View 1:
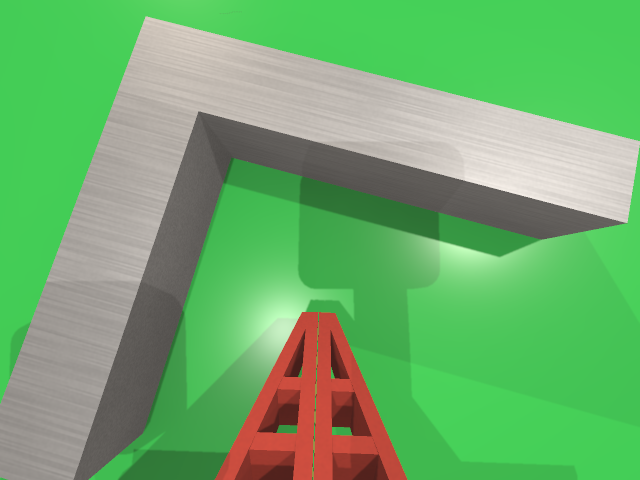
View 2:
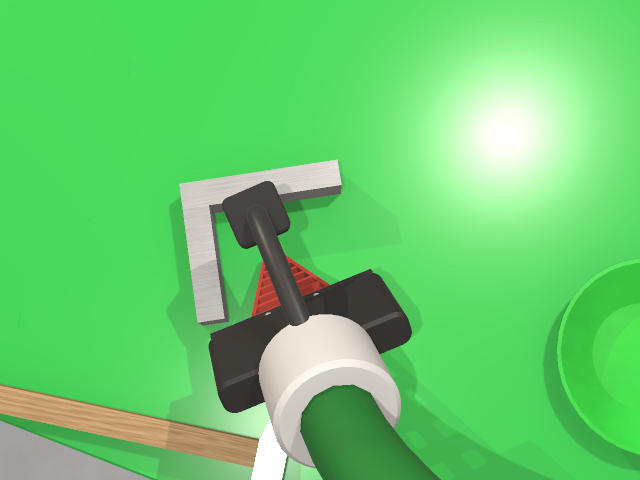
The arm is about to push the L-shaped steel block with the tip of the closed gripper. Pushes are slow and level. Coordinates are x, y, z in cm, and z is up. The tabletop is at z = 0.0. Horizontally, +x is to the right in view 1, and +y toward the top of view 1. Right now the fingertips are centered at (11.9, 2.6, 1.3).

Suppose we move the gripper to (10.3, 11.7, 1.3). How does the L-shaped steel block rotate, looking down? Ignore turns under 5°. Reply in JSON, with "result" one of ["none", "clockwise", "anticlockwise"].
{"result": "anticlockwise"}

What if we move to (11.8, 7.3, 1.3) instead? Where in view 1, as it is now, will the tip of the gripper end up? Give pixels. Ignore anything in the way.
(314, 157)

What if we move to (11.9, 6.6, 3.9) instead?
(317, 141)

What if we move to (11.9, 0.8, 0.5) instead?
(318, 388)

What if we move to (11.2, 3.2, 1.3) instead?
(292, 304)
